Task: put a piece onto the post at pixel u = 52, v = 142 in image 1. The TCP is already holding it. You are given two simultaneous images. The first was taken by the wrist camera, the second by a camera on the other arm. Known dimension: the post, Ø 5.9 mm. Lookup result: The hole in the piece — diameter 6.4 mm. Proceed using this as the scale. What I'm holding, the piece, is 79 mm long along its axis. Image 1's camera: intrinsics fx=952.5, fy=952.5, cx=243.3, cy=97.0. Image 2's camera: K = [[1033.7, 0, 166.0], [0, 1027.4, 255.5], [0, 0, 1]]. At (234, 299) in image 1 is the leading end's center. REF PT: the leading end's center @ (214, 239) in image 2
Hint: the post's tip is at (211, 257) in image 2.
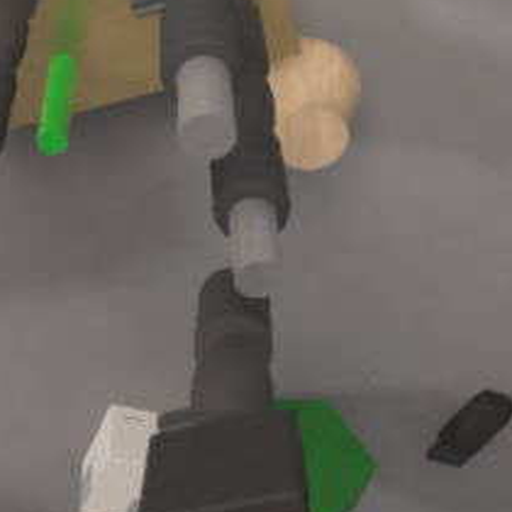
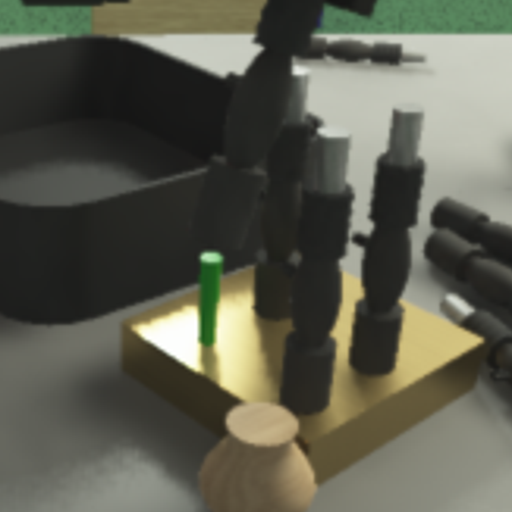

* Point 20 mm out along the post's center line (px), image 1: (41, 209)
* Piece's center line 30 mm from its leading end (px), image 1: (232, 385)
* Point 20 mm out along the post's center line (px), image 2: (215, 194)
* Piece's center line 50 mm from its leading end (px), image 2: (282, 38)
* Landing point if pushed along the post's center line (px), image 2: (208, 331)
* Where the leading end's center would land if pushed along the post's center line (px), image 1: (227, 209)

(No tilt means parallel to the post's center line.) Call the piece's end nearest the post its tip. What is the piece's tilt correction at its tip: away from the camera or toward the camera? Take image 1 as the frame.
The tip needs 19° toward the camera.

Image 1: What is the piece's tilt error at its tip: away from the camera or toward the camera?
The tip is off by 19° away from the camera.

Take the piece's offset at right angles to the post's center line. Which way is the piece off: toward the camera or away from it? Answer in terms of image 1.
Away from the camera, 17.0 mm.

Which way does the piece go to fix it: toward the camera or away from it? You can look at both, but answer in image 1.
Toward the camera, 17.0 mm.

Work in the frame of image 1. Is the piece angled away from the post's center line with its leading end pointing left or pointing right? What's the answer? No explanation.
Right
